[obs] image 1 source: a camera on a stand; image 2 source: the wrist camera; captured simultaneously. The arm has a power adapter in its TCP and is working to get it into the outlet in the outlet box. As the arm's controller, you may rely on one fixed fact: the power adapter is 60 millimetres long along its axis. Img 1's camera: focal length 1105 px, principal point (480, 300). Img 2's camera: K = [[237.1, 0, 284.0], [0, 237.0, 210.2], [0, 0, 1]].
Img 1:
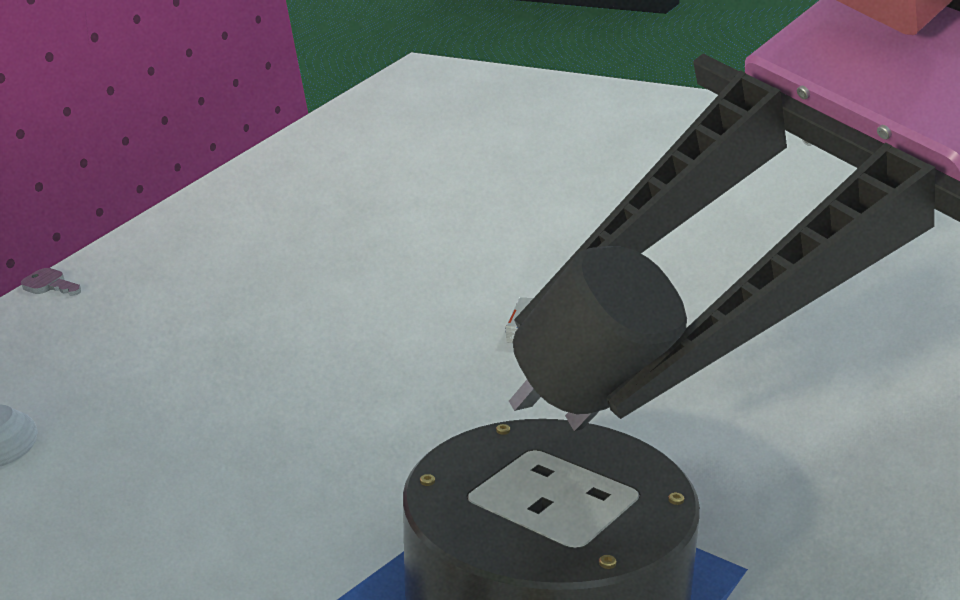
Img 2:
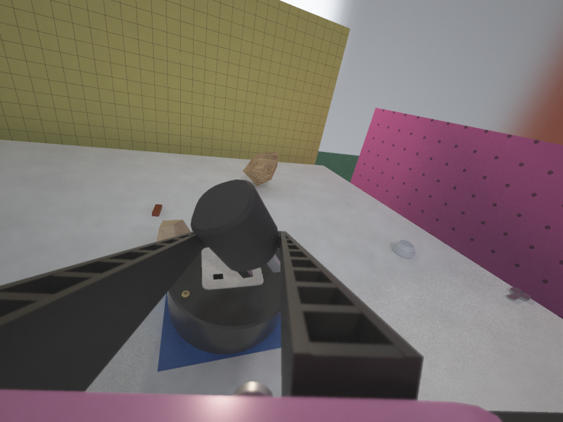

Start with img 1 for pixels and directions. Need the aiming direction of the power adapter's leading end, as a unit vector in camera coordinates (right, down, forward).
[-0.45, 0.61, 0.65]
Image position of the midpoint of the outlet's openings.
(553, 494)
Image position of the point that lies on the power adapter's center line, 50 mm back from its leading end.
(616, 309)
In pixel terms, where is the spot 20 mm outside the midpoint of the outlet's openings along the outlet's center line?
(555, 441)
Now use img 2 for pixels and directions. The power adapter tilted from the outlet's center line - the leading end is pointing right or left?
Right
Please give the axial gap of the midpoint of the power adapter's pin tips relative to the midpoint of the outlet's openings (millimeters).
22.0 mm
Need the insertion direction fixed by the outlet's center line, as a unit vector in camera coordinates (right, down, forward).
[-0.25, 0.78, 0.58]
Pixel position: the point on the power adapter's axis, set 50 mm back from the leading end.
(229, 214)
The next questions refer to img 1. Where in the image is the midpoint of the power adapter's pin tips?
(536, 400)
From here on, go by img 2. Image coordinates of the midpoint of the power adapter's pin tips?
(263, 260)
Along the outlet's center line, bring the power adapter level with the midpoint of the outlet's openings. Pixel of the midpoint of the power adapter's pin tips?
(258, 279)
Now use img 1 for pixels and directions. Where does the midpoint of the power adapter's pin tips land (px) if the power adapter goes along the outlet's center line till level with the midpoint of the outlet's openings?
(534, 457)
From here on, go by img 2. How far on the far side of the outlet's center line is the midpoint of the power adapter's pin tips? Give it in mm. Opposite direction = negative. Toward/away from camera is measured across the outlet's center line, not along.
-7.8
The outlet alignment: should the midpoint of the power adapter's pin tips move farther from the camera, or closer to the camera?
Farther
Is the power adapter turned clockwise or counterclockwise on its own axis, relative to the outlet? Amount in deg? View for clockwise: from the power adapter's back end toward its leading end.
Clockwise, 15°
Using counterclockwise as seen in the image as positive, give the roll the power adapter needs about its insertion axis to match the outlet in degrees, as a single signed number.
15
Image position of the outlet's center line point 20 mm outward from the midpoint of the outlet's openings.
(235, 247)
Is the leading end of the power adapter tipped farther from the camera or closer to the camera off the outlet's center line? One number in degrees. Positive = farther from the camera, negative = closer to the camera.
13
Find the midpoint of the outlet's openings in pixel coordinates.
(232, 265)
